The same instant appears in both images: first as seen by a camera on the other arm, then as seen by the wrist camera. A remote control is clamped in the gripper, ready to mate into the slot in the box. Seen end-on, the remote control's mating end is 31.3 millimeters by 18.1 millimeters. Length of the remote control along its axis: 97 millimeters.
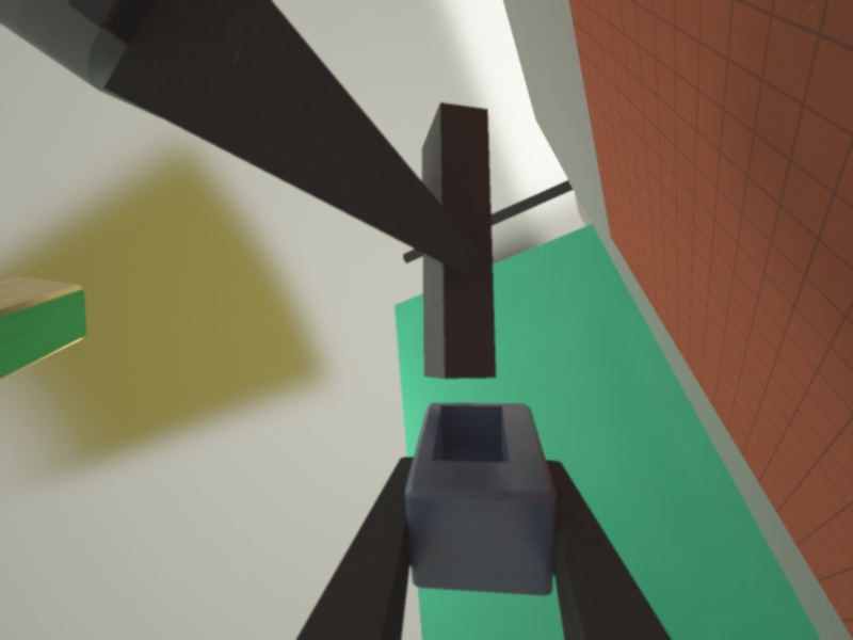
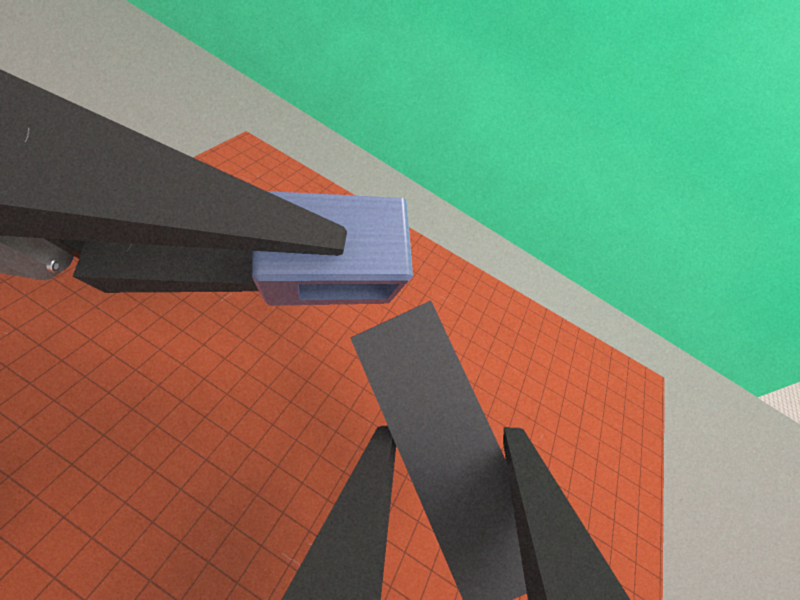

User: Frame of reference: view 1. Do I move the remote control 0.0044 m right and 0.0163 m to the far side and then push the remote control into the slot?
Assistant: No. That move goes the wrong way. Tilt the remote control's rear end 21° to the near side, pivoting on its tip. Twist it 20° clockwise, as seen from its rear end. Shift the remote control 0.0044 m right and 0.0163 m to the near side. Then slide it straight in.
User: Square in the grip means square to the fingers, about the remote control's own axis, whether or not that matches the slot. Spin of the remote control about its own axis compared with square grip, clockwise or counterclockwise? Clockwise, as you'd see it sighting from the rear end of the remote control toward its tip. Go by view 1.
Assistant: Clockwise
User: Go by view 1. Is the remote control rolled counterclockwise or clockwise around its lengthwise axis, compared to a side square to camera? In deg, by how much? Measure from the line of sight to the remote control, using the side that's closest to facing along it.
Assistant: 17° counterclockwise
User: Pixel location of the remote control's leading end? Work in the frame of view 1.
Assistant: [456, 377]
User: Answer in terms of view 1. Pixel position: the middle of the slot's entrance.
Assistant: [470, 430]
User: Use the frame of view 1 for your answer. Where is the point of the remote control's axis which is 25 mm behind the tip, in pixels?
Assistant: [455, 310]
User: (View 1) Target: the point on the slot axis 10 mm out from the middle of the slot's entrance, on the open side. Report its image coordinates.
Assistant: [470, 402]
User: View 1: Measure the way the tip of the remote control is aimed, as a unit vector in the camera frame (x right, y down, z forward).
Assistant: [0.01, 0.99, -0.11]
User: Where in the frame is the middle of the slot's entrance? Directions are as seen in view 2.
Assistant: [347, 292]
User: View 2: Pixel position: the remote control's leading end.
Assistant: [393, 320]
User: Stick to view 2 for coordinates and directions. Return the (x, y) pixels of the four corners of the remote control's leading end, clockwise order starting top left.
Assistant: [349, 337], [431, 300], [431, 304], [360, 337]
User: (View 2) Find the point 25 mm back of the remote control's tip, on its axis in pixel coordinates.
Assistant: [421, 382]
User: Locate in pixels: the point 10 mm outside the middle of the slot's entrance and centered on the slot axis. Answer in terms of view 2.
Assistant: [348, 317]
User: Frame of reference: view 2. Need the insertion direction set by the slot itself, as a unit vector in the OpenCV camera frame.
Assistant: [-0.07, -0.97, 0.23]
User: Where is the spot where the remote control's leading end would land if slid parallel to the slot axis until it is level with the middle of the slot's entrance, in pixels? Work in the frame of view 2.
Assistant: [391, 288]
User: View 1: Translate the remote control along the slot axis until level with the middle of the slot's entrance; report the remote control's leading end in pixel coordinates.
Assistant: [457, 408]
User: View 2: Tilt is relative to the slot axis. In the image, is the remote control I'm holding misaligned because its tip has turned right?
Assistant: No
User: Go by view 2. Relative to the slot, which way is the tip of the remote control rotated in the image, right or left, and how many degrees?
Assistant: Left, 20 degrees
